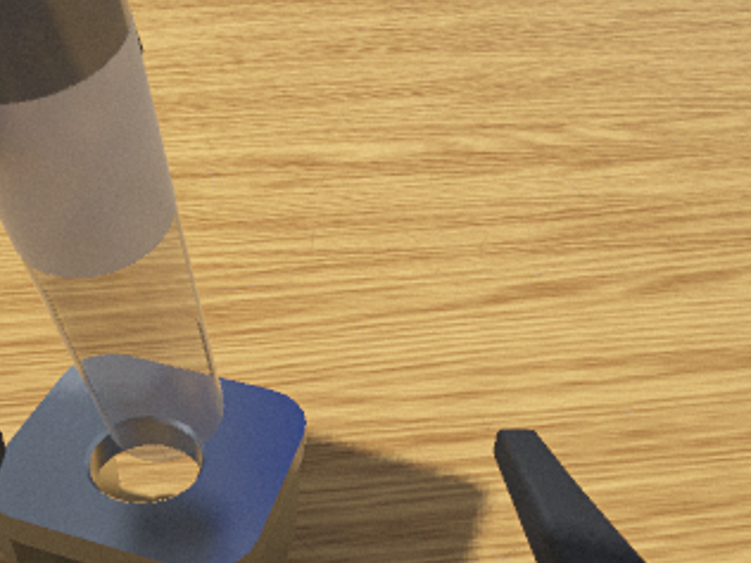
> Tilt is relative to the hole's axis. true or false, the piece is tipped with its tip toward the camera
false
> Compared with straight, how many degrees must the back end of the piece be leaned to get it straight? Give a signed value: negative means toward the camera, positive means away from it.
+14°
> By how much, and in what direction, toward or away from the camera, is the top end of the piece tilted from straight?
14° toward the camera
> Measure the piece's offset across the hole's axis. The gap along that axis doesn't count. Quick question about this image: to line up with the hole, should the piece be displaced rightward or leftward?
It should be displaced leftward.
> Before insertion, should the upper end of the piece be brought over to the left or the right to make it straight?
right
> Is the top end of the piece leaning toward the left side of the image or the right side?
Left side
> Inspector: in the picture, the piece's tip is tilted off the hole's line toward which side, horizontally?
Right
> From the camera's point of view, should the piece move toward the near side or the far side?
Toward the far side.
